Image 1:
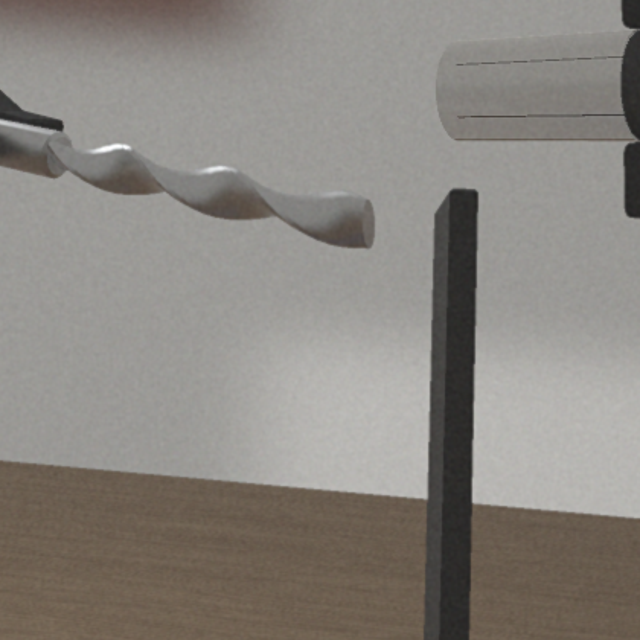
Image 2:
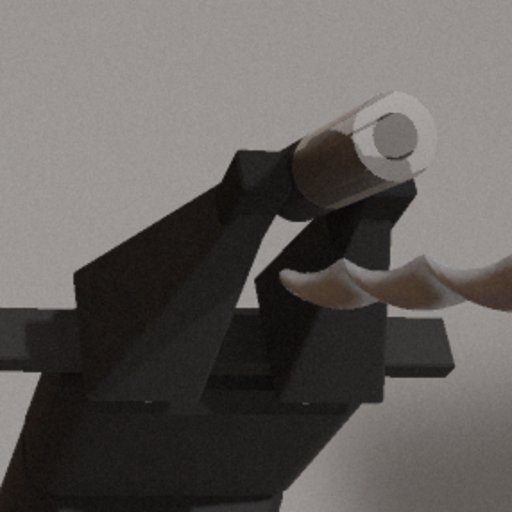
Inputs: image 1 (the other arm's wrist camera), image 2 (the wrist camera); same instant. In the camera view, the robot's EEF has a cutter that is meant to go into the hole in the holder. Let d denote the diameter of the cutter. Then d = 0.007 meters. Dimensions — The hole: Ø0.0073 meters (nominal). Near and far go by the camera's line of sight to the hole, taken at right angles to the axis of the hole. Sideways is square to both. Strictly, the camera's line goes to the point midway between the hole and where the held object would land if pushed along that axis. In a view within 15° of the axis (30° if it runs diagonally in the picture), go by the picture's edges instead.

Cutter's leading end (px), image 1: (368, 224)
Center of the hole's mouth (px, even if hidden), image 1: (459, 90)
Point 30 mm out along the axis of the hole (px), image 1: (279, 96)
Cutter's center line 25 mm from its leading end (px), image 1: (198, 186)
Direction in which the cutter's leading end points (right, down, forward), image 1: [0.81, 0.15, -0.56]
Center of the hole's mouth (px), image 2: (395, 136)
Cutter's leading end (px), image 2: (297, 284)
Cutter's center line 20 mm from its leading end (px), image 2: (378, 283)
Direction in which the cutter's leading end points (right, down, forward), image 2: [-0.34, -0.07, 0.94]
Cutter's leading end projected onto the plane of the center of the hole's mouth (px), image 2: (295, 284)
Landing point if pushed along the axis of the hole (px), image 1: (374, 224)
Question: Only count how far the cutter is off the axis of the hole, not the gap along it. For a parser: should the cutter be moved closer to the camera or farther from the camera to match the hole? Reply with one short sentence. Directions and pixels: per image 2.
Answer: It should be moved farther from the camera.
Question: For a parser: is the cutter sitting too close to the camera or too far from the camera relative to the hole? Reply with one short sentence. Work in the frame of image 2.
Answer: It is too close to the camera.
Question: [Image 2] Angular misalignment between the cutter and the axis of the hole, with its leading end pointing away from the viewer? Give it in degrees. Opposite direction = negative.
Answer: -6
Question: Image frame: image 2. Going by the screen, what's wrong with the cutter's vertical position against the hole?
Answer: It's low
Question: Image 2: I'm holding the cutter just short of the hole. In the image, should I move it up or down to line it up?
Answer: up
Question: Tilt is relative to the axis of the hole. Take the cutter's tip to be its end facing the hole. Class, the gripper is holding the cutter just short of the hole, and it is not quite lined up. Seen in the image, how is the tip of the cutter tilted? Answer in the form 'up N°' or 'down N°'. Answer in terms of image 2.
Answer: up 9°
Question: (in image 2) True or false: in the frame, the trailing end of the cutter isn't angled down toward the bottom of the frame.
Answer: False
